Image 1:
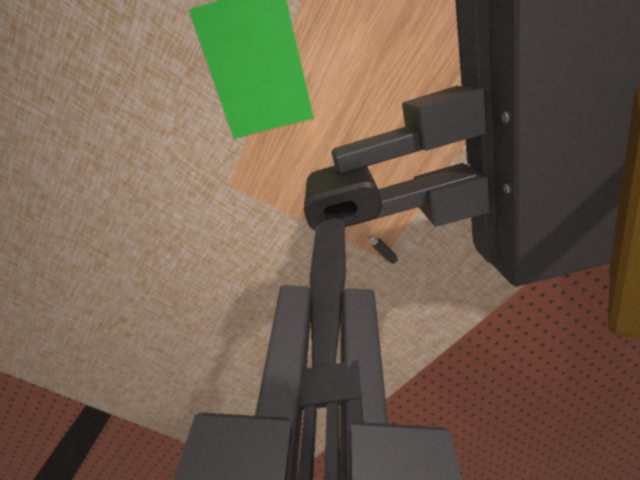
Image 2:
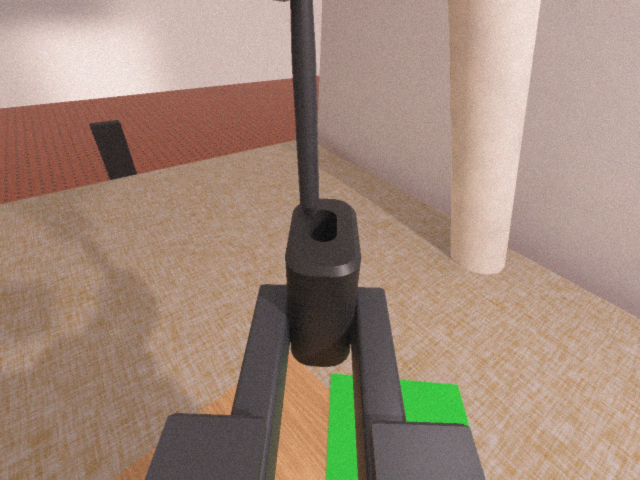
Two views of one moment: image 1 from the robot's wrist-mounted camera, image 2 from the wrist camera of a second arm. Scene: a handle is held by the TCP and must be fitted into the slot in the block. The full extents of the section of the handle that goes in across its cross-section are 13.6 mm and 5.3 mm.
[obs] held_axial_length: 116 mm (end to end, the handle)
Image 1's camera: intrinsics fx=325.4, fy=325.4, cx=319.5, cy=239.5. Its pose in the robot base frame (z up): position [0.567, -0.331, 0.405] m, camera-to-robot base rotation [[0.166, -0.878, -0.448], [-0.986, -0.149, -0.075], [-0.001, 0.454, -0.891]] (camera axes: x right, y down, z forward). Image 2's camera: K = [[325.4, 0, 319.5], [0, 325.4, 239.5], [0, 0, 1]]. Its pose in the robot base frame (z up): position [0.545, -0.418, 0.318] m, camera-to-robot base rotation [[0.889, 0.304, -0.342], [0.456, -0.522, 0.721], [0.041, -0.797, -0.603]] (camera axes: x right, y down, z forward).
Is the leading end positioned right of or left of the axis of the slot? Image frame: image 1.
left
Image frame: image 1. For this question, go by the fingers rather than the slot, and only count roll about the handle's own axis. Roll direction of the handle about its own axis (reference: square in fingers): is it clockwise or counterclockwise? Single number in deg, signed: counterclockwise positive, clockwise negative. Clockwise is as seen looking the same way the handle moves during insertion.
19
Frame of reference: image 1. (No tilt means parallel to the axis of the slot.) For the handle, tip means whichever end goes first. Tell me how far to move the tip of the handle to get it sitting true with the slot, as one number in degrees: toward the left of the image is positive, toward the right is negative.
3°
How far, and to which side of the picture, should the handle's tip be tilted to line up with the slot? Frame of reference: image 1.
3° to the left
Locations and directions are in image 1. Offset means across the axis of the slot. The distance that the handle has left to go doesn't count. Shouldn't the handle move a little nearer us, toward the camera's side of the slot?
Yes
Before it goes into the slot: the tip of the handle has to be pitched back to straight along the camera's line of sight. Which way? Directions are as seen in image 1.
Away from the lens
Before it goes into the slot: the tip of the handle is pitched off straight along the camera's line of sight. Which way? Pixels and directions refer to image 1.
Toward the lens
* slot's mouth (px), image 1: (340, 210)
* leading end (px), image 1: (330, 222)
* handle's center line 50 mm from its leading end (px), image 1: (326, 294)
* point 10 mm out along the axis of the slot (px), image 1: (341, 219)
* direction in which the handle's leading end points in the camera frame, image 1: [0.05, -0.52, 0.85]
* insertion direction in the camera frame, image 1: [0.00, -0.47, 0.88]
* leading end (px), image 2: (310, 209)
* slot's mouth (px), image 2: (323, 224)
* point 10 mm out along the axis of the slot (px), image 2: (324, 193)
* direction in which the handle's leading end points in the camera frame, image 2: [0.02, 0.84, 0.55]
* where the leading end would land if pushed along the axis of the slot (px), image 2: (310, 213)
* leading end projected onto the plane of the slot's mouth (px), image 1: (330, 221)
